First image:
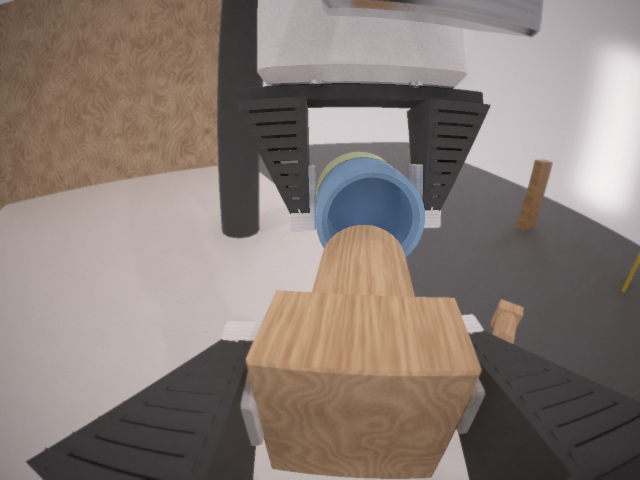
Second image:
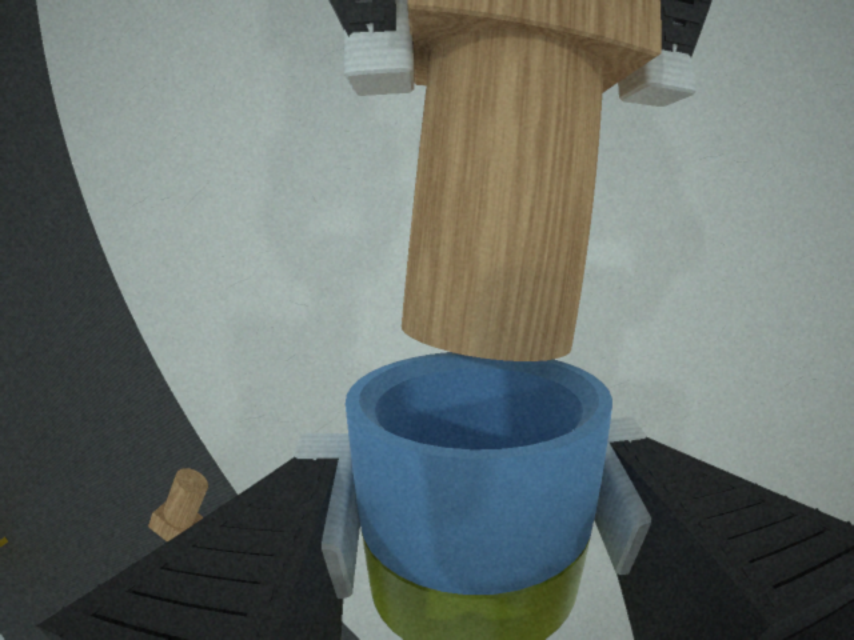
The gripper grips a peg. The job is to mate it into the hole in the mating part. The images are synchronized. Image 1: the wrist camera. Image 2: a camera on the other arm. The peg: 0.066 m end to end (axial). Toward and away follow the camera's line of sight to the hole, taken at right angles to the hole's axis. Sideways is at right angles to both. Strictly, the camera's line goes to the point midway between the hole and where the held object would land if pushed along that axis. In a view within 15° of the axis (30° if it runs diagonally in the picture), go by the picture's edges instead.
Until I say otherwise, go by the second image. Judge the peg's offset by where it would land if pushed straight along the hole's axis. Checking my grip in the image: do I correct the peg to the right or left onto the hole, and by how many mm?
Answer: Left, 1 mm
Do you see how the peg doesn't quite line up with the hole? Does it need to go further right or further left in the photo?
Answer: It needs to go further left.
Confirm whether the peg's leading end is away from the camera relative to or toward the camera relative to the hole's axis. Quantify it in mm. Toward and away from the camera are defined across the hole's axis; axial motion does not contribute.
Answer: Away, 14 mm
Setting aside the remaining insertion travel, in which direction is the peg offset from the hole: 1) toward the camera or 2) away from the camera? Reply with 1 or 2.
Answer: 2
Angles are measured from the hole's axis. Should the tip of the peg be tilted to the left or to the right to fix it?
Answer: The tip should be tilted to the right.
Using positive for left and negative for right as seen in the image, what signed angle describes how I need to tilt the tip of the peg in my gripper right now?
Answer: -8°
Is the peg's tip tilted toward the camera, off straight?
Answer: Yes.
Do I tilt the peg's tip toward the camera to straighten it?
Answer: No.
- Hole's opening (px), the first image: (371, 222)
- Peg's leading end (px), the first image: (363, 264)
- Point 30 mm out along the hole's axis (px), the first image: (390, 262)
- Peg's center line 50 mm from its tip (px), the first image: (360, 375)
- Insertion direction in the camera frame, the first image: [-0.02, -0.39, 0.92]
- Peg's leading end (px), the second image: (486, 334)
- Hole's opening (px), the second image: (479, 390)
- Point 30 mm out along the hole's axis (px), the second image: (476, 167)
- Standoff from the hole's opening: 4 mm
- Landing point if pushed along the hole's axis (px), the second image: (486, 359)
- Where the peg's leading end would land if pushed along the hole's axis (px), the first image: (361, 259)
